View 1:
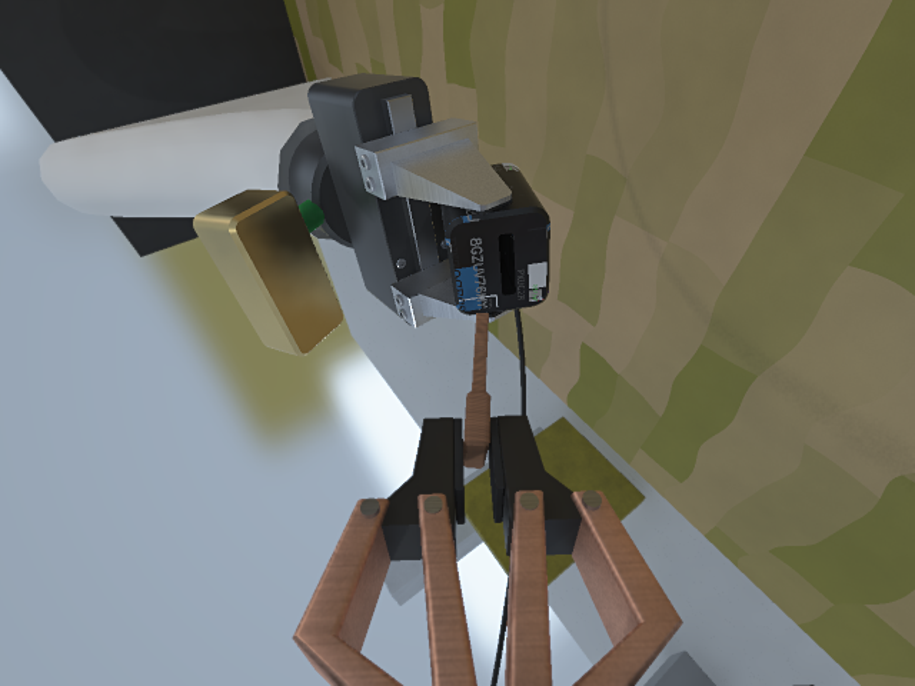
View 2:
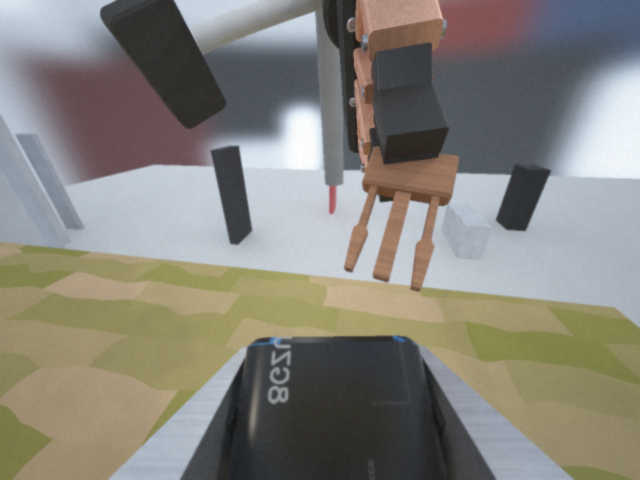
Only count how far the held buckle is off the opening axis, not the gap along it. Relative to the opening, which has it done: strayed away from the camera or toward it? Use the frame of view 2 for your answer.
toward
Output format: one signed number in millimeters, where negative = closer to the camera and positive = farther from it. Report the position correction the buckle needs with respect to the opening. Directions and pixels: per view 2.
11.7
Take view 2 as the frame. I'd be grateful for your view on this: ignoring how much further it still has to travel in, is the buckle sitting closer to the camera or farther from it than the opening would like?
closer
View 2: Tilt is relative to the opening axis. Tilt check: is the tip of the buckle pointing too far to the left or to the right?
left
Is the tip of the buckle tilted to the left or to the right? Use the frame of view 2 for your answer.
The tip is tilted to the left.
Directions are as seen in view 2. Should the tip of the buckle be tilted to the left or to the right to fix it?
The tip should be tilted to the right.
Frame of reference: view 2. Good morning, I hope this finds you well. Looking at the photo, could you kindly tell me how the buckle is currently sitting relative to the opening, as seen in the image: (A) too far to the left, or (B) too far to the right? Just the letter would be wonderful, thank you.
B
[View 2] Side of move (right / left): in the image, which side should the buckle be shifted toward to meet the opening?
Left
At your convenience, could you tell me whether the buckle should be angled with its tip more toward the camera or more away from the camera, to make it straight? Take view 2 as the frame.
Toward
